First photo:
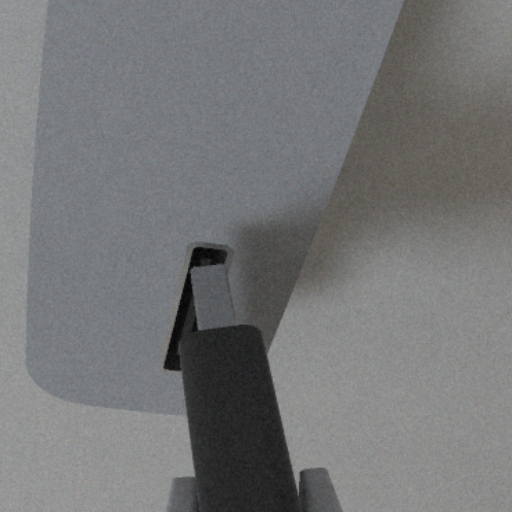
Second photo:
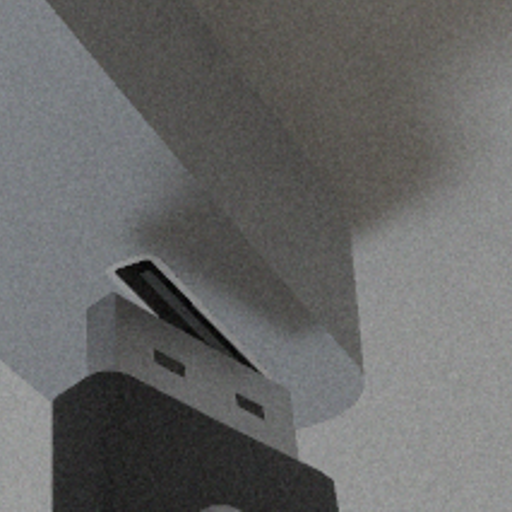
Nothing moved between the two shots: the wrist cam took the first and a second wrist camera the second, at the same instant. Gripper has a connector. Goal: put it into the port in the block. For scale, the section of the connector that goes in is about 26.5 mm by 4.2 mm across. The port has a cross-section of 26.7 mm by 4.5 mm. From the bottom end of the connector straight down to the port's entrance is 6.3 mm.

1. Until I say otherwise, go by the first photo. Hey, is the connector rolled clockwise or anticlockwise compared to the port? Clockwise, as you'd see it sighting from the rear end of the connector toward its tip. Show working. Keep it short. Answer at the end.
Across its tip, its midline runs from [198, 336] to [231, 331]
Matched to the port, that would run from [198, 333] to [230, 334]
So it's rolled about 15° anticlockwise
Answer: anticlockwise
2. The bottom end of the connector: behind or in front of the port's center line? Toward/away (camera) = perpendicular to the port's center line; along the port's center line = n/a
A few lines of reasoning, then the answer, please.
The first photo: tip at [214, 334], port at [192, 315]
The second photo: tip at [192, 352], port at [193, 328]
Let g be the gap along the axis, d the offset away from the first photo's camera, and s the offset to the right in the first photo
s ≈ 2.9 mm
In the first photo it looks 2.5 mm out along the axis: 0.76 g + 0.65 d - 0.01 s = 2.5
In the second photo it looks -0.2 mm across the axis (right is positive): 0.66 d + 0.75 s = -0.2
Solving: g = 6.4 mm, d = -3.6 mm
Answer: in front
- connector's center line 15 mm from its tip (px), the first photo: [231, 431]
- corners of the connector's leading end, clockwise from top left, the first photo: [189, 266], [225, 261], [235, 388], [206, 392]
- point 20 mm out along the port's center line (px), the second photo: [193, 486]
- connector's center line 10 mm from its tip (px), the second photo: [198, 430]
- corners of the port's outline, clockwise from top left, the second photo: [112, 270], [148, 257], [267, 379], [233, 389]
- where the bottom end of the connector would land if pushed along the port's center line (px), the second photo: [192, 303]
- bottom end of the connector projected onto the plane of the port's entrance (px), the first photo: [213, 297]
